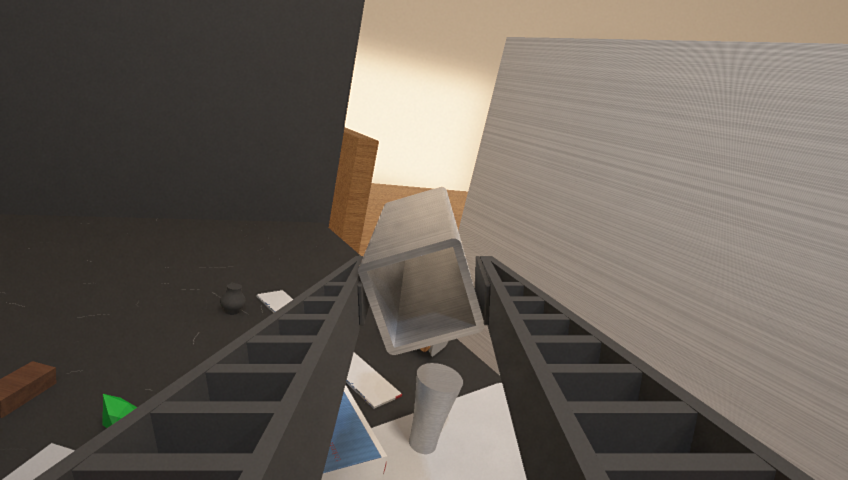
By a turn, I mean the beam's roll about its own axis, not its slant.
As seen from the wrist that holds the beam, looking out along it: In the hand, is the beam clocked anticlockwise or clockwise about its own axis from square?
anticlockwise
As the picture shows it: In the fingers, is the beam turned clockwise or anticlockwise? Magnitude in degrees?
anticlockwise, 16.7°
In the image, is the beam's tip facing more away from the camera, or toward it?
away
